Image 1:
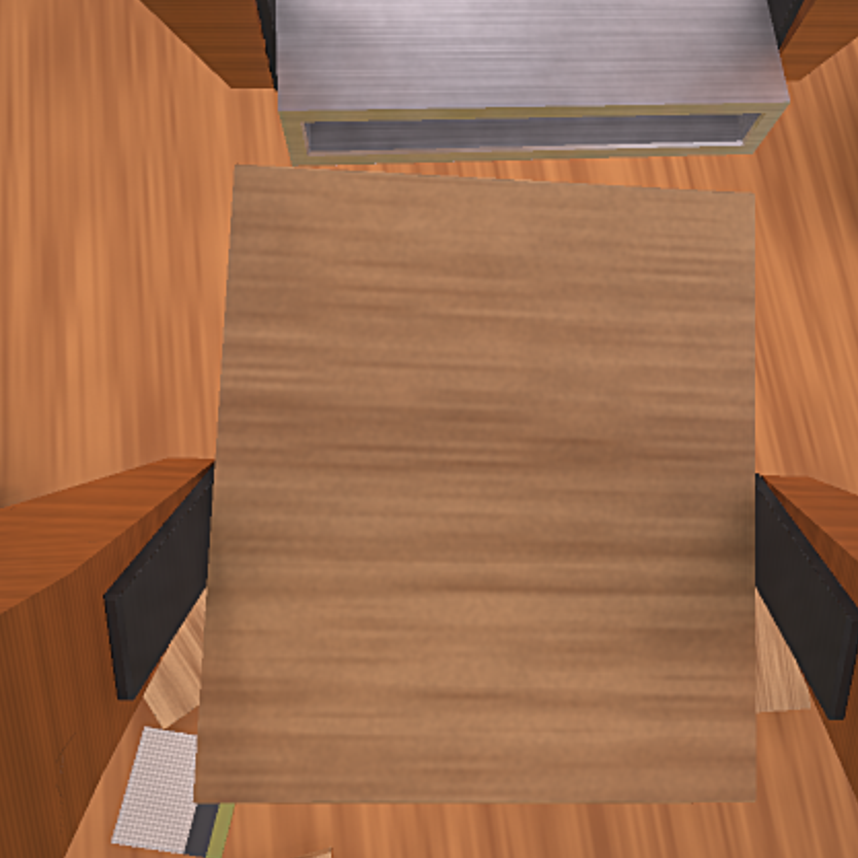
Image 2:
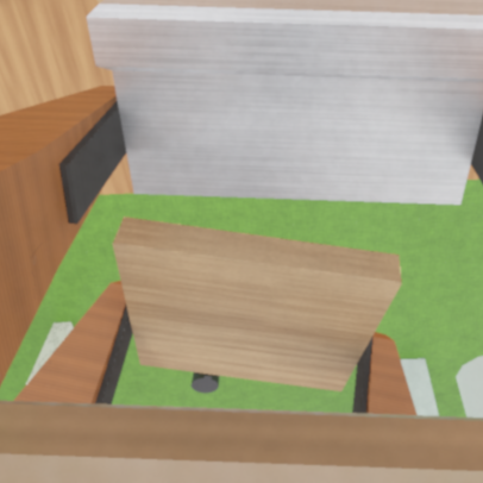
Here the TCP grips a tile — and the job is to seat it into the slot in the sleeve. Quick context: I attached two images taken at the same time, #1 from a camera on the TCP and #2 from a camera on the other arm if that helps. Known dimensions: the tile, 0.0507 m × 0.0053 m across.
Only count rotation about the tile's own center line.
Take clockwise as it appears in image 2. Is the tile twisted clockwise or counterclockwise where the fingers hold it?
counterclockwise
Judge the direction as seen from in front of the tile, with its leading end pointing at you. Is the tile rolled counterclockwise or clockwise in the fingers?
counterclockwise
